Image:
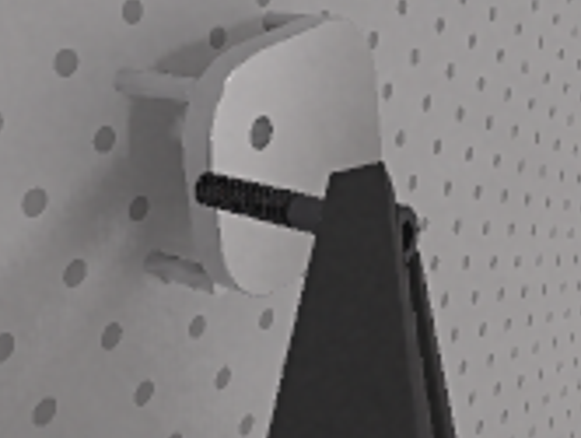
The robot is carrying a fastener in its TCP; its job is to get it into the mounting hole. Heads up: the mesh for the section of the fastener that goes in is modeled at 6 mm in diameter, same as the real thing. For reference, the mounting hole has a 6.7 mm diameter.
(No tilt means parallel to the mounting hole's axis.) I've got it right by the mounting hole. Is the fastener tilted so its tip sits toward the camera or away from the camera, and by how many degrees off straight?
Tip away from the camera, 4°
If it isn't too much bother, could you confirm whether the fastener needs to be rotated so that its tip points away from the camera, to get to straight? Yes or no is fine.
No
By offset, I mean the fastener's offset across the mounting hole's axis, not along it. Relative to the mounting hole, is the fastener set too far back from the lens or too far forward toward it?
Too far forward toward the lens, 14.5 mm.
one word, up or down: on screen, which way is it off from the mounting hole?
down
